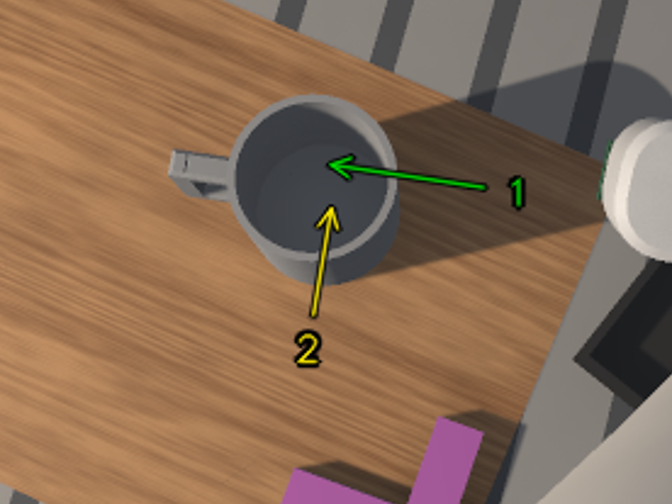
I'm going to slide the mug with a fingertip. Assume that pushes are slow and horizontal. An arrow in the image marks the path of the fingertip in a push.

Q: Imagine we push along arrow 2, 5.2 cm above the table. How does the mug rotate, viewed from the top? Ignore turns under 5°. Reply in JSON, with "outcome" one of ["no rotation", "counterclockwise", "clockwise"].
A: {"outcome": "counterclockwise"}
